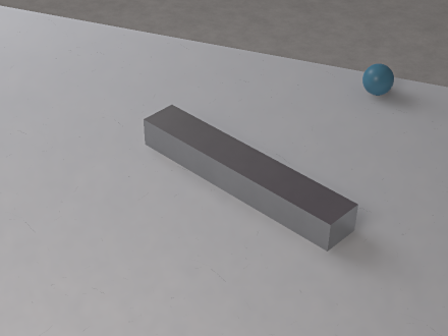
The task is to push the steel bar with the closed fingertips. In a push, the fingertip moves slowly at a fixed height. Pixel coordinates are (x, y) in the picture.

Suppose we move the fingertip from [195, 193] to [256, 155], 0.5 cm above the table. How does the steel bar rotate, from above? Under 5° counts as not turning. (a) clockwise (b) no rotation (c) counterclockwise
a

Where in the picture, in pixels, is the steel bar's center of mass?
[243, 172]

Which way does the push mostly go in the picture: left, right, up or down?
right
